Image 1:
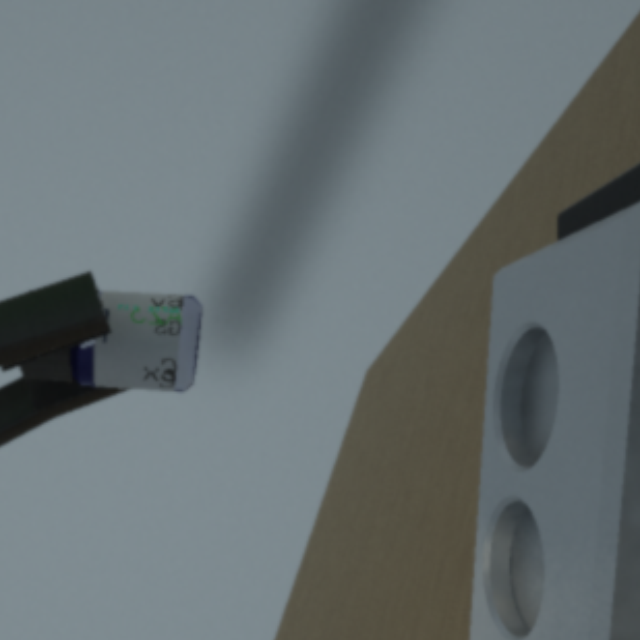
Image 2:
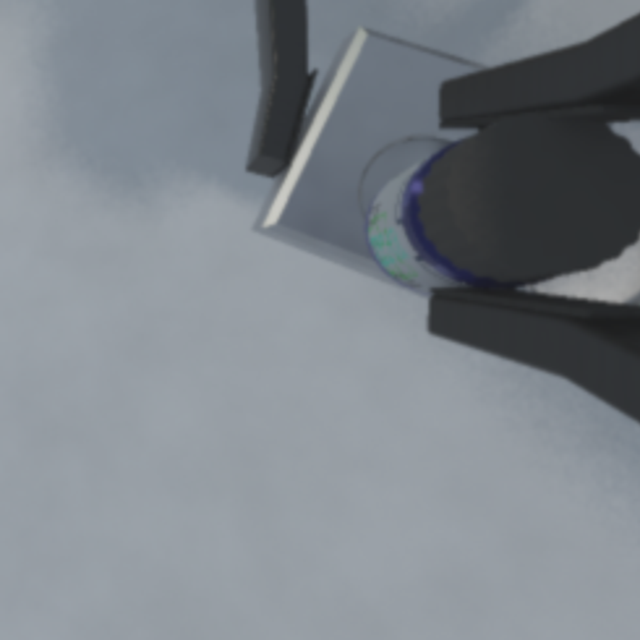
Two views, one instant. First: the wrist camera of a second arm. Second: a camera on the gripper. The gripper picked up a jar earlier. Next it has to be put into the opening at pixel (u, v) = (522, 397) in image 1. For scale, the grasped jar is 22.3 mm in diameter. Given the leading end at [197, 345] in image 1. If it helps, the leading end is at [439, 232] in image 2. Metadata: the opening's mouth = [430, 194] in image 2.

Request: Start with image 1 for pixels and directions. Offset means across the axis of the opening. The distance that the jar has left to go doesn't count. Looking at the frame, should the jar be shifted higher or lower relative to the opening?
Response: Lower
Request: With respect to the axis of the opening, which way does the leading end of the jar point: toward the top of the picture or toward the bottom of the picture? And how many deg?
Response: down, 5°
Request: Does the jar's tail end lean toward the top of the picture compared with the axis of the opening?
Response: yes
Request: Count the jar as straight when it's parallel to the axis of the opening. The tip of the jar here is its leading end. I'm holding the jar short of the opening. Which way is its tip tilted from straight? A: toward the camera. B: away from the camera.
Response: B
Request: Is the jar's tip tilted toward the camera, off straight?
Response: No.
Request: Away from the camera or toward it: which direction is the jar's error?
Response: Away from the camera.
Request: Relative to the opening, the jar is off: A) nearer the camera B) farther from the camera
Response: B
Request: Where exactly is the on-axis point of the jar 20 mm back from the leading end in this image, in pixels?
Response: [111, 339]
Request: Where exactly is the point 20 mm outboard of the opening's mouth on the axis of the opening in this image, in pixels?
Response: [407, 398]
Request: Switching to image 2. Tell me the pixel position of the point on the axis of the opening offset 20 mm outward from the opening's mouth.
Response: [468, 186]
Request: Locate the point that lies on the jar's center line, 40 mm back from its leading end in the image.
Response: [545, 192]
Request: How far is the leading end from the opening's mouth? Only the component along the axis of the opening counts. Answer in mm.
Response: 60.7 mm
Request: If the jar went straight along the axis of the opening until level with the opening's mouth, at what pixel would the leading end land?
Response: [334, 243]
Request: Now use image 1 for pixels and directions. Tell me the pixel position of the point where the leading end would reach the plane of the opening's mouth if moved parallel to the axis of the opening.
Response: [490, 338]
